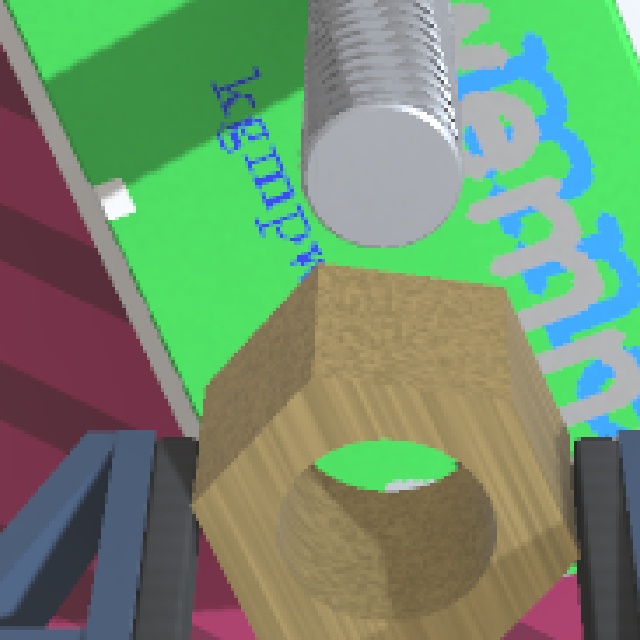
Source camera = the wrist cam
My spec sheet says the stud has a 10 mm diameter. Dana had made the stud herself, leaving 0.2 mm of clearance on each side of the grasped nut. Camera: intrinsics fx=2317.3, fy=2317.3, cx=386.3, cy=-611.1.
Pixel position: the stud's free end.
(382, 178)
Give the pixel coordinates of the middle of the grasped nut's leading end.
(387, 405)
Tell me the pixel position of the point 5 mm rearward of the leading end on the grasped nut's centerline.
(387, 477)
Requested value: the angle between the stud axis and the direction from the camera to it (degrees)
31
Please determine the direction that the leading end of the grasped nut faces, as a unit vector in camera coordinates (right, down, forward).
[0.01, -0.27, 0.96]
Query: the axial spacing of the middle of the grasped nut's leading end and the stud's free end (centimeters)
2.13
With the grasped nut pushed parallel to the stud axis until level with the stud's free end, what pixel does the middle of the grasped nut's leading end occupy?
(383, 179)
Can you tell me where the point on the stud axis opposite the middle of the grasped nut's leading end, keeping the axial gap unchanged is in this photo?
(387, 404)
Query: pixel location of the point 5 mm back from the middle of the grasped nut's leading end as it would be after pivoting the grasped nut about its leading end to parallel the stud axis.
(389, 471)
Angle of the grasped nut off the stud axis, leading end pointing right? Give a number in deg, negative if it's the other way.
1
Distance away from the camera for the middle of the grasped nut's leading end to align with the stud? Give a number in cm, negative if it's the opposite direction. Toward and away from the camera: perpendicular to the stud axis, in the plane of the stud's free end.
-0.01
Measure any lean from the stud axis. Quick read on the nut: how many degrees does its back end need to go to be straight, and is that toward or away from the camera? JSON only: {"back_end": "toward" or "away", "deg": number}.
{"back_end": "toward", "deg": 4}
